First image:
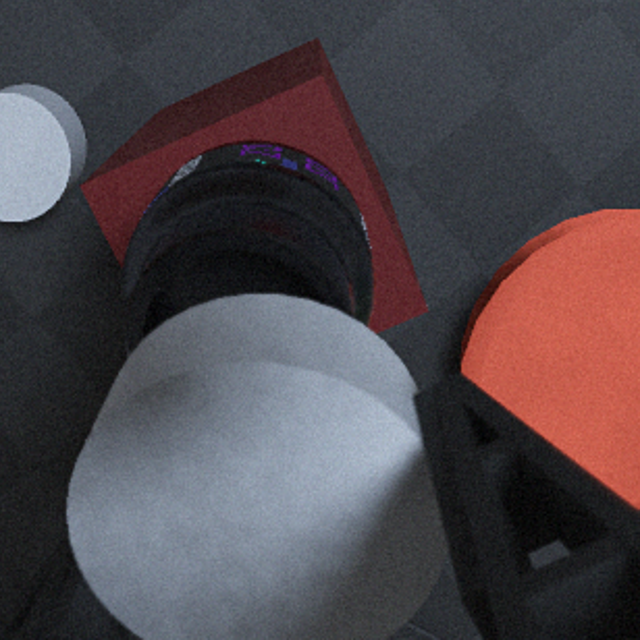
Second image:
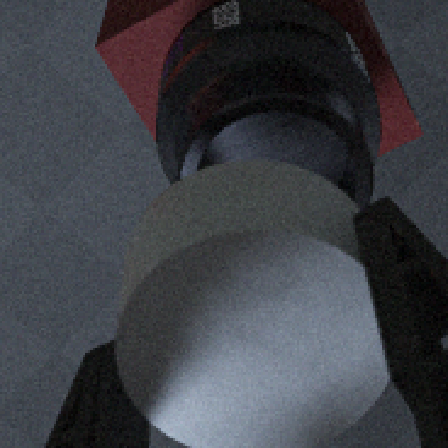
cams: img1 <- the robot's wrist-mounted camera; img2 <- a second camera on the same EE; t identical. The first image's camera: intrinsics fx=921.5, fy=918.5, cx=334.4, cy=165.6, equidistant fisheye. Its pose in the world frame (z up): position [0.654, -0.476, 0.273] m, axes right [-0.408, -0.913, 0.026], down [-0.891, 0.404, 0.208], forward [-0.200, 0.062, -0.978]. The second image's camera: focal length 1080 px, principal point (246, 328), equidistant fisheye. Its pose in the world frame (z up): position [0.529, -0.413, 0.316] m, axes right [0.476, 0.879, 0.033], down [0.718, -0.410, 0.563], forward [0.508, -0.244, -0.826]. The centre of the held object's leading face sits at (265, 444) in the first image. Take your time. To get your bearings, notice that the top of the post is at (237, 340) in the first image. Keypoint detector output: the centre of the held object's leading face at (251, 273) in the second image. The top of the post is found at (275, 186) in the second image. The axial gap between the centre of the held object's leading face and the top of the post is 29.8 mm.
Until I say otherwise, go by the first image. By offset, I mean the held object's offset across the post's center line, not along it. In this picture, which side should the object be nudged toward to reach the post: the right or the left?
It should be nudged toward the left.
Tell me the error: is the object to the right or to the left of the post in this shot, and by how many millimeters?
To the right, 5.5 millimeters
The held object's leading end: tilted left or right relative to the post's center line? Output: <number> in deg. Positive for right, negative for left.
0
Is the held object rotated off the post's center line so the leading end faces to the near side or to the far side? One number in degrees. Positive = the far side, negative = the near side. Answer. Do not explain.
1
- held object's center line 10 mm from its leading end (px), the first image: (261, 486)
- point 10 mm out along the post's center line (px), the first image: (232, 368)
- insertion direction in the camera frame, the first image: [-0.03, -0.21, 0.98]
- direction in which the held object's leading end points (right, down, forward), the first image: [-0.02, -0.19, 0.98]
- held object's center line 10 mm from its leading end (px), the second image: (254, 311)
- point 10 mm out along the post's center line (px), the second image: (279, 213)
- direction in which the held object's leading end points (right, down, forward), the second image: [-0.04, -0.58, 0.81]
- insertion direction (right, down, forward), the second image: [-0.03, -0.56, 0.83]
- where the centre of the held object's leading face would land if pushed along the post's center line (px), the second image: (244, 184)
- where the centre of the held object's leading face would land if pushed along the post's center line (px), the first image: (274, 346)
